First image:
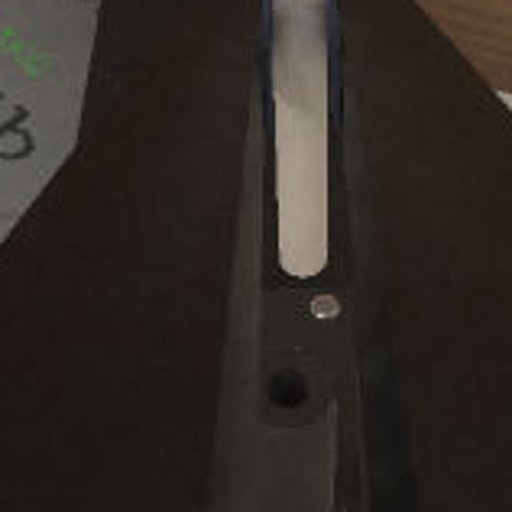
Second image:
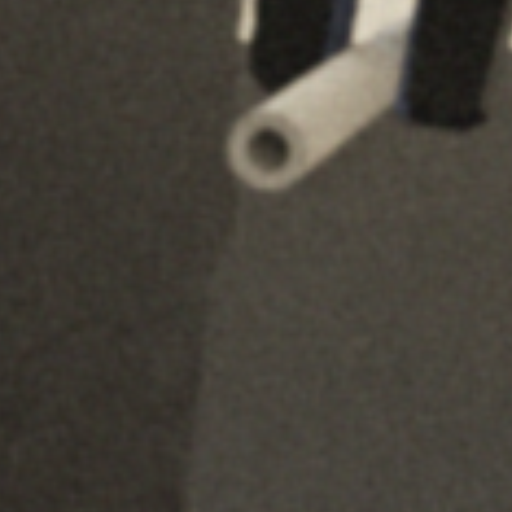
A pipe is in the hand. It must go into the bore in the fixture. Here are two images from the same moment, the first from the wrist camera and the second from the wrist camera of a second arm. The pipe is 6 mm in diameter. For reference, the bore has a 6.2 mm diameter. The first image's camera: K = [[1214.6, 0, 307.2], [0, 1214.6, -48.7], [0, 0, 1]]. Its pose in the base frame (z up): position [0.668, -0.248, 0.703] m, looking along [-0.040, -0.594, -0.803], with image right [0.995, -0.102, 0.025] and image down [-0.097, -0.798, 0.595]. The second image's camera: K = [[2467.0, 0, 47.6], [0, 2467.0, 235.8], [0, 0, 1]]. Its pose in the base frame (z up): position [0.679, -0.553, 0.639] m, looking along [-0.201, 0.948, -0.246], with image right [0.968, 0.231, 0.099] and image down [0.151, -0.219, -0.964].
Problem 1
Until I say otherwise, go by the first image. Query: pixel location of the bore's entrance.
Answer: (287, 388)
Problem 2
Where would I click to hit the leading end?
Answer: (303, 257)
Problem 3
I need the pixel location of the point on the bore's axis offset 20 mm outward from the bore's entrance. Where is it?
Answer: (286, 297)
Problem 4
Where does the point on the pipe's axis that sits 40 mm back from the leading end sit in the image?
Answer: (299, 18)
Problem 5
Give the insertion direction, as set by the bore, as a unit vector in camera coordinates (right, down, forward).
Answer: [0.00, 0.80, 0.60]
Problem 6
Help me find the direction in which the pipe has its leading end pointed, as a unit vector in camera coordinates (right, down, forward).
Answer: [0.01, 0.80, 0.60]
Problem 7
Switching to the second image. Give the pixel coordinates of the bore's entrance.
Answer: (137, 195)
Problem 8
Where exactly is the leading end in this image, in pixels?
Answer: (268, 150)
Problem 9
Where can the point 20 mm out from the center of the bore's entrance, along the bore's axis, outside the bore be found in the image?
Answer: (219, 144)
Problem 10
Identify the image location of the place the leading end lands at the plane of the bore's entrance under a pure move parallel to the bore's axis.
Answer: (167, 219)
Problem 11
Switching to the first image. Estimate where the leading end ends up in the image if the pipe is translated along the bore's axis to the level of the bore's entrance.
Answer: (303, 380)
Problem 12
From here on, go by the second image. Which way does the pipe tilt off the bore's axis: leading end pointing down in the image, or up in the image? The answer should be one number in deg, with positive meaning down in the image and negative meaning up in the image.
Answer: 0
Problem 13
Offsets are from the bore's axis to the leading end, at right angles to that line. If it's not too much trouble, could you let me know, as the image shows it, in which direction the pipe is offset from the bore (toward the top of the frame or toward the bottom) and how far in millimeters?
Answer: Toward the bottom of the frame, 1.4 mm
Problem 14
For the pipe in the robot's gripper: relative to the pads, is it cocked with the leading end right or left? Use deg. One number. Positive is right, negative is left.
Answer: -1
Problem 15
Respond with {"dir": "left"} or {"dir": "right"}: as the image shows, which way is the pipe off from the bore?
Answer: {"dir": "right"}
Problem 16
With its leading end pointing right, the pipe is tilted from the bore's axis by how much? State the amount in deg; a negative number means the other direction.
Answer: +1
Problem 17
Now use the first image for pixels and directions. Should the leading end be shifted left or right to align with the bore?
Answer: Left
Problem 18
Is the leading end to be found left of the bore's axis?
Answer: No
